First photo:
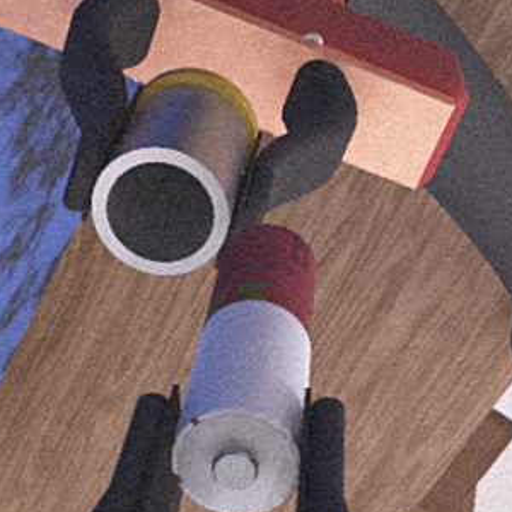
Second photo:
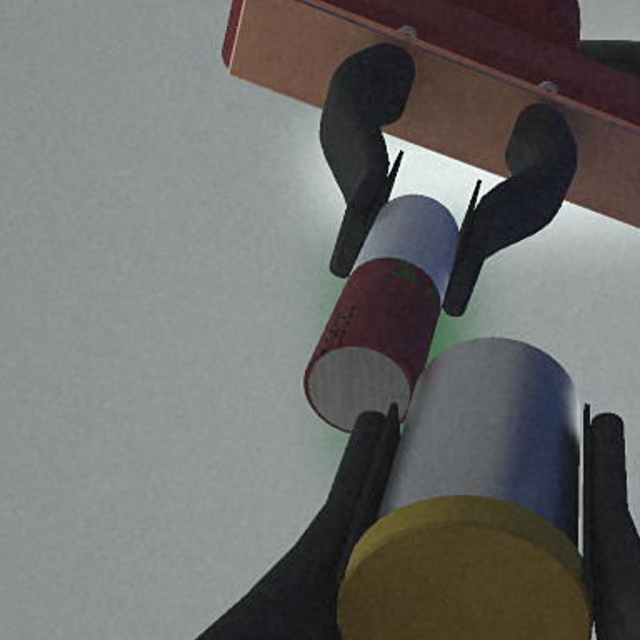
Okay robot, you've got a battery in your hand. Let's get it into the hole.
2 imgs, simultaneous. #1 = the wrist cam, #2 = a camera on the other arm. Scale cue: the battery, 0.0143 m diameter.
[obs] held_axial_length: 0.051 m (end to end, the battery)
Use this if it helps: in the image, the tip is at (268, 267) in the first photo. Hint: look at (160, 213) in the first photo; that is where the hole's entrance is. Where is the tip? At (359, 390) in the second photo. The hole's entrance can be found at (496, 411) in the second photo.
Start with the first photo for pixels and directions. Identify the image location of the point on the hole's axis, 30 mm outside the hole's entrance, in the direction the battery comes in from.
(121, 308)

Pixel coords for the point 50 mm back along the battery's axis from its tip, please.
(235, 464)

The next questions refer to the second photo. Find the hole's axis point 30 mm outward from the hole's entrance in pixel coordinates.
(512, 303)

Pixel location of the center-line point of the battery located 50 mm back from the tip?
(417, 233)

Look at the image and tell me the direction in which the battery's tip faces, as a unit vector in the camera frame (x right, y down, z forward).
[-0.01, 0.51, -0.86]

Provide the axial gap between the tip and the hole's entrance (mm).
4.4 mm

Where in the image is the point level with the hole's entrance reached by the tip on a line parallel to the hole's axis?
(352, 409)

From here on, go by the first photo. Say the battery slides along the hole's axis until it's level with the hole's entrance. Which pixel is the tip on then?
(270, 254)

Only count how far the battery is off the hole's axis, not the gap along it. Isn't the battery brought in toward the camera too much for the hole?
No

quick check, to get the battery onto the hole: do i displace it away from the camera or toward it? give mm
toward the camera, 1.4 mm

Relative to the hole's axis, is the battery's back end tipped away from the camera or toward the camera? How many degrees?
Toward, 1°

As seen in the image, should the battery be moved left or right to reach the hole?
Left

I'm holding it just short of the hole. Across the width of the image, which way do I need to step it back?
To the left.

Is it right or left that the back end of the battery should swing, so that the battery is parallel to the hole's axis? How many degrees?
0°
